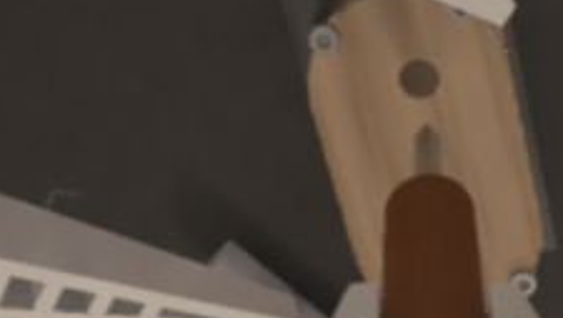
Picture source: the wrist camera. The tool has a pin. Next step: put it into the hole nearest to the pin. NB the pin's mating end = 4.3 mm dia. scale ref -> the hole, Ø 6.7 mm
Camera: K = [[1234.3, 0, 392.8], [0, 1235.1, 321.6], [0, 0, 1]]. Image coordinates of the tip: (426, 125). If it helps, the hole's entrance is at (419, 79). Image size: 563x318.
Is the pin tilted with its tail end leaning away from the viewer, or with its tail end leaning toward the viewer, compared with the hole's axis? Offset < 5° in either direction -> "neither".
neither
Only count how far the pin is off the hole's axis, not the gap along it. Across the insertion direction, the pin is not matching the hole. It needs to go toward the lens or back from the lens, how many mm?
Toward the lens, 6.1 mm.
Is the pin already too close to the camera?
No
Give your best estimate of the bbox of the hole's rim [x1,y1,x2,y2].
[398, 59, 439, 98]
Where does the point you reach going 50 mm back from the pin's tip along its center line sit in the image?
(431, 276)
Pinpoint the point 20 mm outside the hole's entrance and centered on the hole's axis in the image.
(420, 123)
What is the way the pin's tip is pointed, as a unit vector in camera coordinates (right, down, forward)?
[0.01, -0.52, 0.85]
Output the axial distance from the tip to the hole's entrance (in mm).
4.9 mm
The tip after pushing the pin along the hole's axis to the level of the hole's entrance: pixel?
(426, 114)
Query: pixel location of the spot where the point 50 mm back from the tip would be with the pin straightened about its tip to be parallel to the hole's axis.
(431, 267)
